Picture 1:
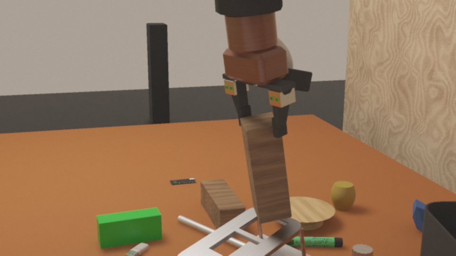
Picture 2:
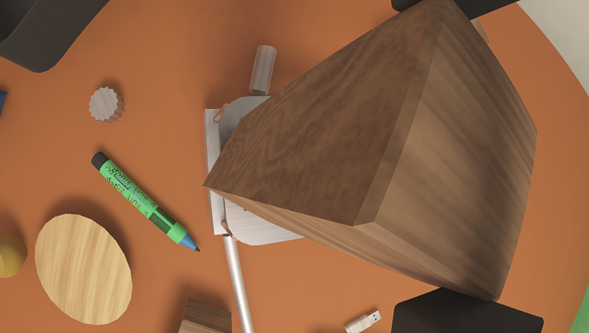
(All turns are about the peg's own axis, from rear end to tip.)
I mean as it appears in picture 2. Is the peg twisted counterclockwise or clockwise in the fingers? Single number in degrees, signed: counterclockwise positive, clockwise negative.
-30

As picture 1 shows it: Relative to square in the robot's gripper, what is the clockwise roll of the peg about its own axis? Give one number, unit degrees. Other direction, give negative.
30

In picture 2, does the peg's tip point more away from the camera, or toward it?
Away

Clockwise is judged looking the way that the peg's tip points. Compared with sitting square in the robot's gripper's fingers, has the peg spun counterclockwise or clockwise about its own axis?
Clockwise

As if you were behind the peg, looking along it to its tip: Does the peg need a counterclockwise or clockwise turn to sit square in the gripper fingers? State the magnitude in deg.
Counterclockwise, 30°
